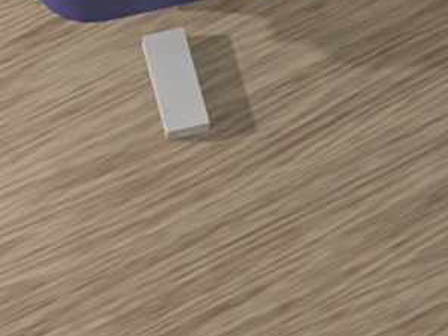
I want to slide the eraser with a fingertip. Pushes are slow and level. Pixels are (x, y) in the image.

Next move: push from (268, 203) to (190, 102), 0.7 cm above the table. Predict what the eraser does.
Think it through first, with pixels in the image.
In the image, it goes mostly up.
The center of mass is at (175, 83).
The push's line passes through the center of mass.
Pushing up, through the center of mass, slides it with almost no turn.
Answer: It slides along with almost no turn.
